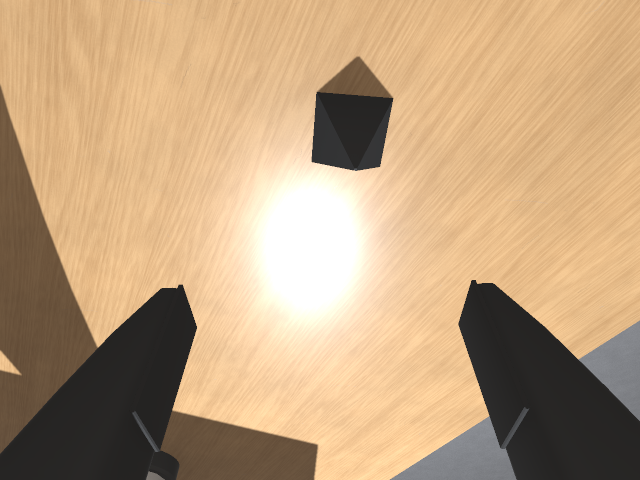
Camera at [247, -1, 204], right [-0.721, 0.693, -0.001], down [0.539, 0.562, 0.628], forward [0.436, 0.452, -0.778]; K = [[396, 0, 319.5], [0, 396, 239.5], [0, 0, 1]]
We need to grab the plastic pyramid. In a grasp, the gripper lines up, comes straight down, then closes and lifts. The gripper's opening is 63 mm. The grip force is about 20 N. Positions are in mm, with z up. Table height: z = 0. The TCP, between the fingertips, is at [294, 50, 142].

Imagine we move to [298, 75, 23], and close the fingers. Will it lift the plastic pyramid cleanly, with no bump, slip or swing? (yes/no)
yes

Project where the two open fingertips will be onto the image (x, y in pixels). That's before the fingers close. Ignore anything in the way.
[289, 153] and [416, 151]

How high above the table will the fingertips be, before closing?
23 mm

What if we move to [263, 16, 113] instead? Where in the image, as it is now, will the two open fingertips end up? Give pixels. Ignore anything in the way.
[176, 60] and [469, 53]
